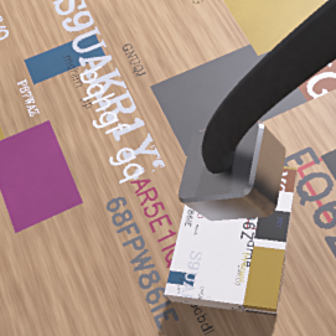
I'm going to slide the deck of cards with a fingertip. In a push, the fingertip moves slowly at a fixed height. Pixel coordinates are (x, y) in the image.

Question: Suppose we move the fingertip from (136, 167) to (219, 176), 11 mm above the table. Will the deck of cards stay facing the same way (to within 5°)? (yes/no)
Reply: no
